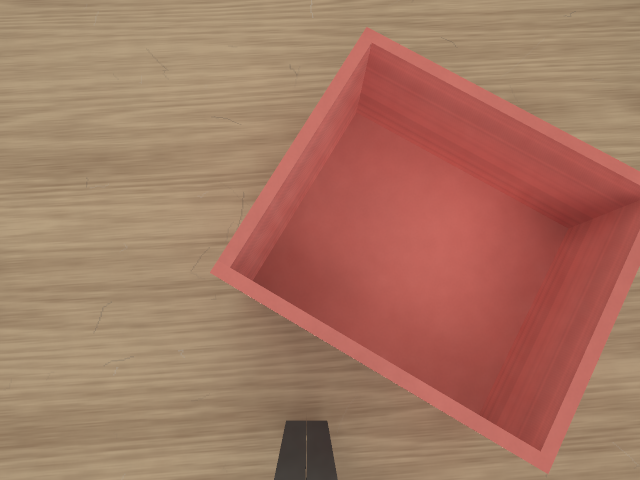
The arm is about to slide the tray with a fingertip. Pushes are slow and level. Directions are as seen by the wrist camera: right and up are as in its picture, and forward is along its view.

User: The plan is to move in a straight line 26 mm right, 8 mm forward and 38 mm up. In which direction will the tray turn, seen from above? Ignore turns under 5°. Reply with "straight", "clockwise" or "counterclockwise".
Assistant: straight

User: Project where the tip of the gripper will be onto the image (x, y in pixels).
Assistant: (379, 319)

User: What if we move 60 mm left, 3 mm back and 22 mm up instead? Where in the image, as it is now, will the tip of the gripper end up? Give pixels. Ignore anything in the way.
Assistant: (130, 372)

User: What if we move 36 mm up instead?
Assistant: (306, 328)

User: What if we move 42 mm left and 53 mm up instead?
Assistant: (185, 280)
